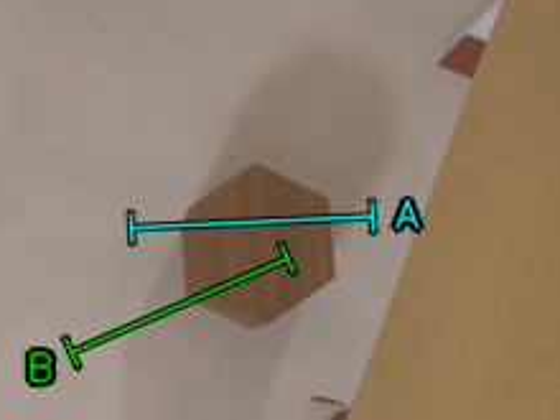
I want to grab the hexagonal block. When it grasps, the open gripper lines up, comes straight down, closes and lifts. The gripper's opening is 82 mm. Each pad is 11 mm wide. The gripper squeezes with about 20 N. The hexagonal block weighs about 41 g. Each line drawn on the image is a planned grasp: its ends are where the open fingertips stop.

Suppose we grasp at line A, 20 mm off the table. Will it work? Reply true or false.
true
